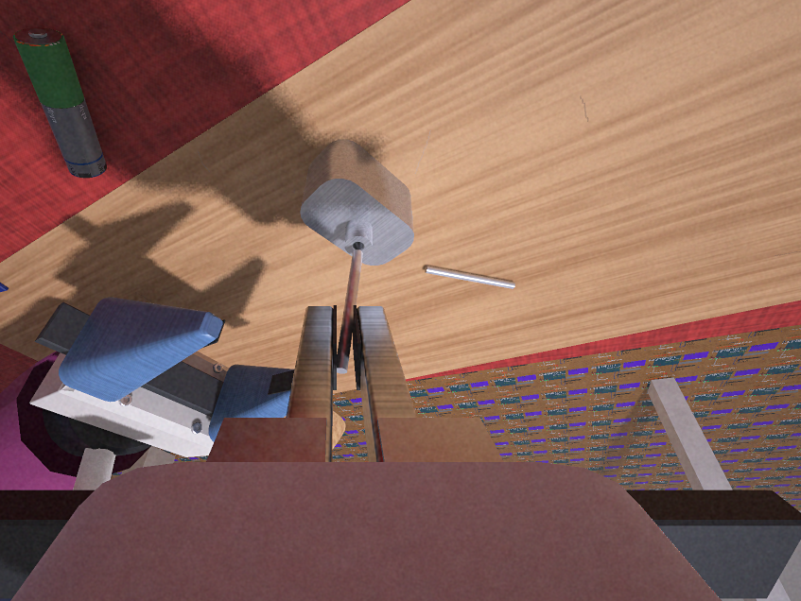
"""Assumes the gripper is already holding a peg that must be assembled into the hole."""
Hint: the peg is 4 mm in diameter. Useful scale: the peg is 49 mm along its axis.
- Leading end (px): [357, 253]
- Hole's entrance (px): [358, 246]
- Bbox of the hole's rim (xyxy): [352, 242, 363, 250]
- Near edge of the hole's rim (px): [358, 242]
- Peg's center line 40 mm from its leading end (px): [344, 344]
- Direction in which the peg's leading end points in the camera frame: [0.14, -0.80, 0.58]

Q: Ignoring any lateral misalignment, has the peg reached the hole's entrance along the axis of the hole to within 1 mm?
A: No
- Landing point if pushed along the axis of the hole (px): [358, 247]
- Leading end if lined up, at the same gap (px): [357, 252]
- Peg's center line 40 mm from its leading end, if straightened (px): [353, 342]

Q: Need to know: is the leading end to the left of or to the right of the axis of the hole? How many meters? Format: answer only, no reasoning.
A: 0.0000 m

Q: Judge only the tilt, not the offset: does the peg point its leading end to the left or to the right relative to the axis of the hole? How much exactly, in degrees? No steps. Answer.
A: Right, 4°

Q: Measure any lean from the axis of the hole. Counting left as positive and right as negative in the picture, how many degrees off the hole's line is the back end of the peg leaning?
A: 4°

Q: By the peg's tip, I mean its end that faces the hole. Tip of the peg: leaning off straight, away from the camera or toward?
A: Toward

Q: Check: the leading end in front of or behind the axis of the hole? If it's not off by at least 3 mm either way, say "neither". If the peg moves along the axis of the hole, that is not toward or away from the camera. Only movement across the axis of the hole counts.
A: neither

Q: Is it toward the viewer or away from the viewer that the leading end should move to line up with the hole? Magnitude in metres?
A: Toward, 0.0006 m
